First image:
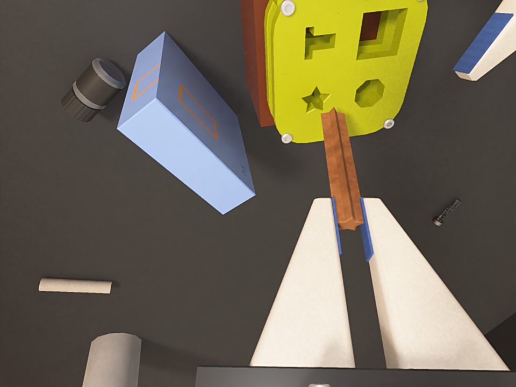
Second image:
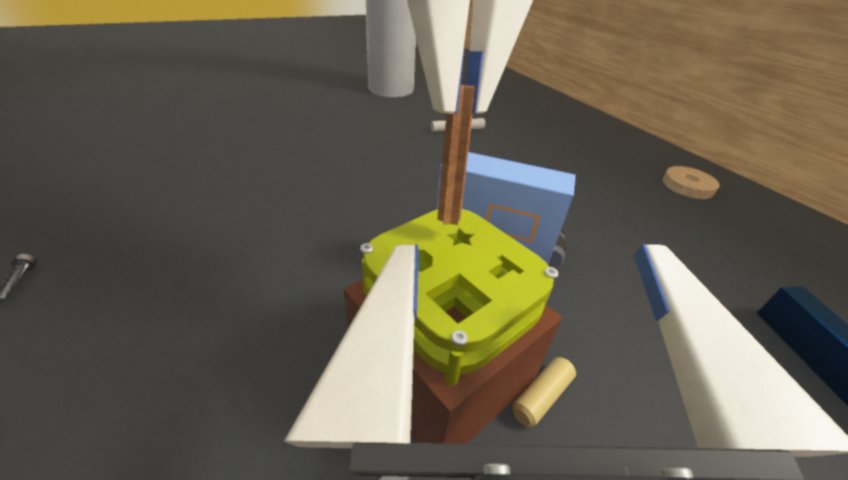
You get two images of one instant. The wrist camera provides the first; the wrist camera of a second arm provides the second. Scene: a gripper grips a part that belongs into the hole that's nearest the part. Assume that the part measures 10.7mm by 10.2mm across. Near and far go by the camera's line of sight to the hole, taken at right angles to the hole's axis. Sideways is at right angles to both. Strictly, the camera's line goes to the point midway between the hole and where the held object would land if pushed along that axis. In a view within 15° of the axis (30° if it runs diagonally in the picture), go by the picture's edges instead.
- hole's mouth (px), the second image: x=460, y=236
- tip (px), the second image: x=449, y=221
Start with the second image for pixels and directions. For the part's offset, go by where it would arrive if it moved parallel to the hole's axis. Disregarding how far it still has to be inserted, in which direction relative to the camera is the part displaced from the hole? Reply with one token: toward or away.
toward
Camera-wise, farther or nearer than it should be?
Nearer
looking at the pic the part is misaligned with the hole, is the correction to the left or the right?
to the right
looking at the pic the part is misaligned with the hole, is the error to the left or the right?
to the left
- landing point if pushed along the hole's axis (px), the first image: x=325, y=106
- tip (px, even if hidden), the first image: x=331, y=115
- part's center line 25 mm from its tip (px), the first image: x=338, y=157
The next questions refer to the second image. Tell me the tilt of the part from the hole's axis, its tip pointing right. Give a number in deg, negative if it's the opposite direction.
1
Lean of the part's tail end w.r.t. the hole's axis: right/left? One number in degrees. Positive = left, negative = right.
1
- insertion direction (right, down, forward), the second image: [-0.05, 0.77, 0.64]
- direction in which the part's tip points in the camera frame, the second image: [-0.07, 0.92, 0.40]
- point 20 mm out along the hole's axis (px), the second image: x=465, y=200
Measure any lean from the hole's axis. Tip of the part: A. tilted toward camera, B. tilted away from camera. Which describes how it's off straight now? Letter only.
A
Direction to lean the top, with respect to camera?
Toward the camera.
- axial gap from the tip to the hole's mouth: 9 mm
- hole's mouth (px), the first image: x=315, y=101
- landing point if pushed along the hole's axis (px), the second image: x=447, y=237
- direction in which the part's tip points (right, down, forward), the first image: [0.02, -0.83, 0.56]
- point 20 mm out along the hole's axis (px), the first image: x=329, y=123
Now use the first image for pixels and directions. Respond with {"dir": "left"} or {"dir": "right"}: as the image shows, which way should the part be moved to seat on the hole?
{"dir": "left"}
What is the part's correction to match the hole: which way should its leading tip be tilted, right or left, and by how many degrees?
Left, 16 degrees
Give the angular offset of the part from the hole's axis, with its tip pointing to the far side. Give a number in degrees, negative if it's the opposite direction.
-4
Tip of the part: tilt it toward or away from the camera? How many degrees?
Away, 4°
